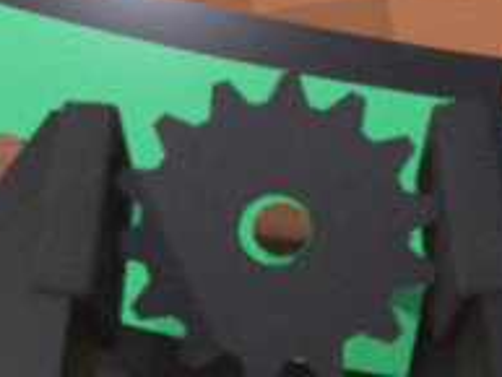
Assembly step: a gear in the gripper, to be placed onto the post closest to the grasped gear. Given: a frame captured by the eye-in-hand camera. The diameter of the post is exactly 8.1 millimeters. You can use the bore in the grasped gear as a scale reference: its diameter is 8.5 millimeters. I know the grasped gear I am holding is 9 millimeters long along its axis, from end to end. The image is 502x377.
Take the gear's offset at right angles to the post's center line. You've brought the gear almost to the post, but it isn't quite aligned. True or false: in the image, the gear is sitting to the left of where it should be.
True
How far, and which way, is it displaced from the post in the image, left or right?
1 mm left
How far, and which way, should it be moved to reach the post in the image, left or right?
1 mm right
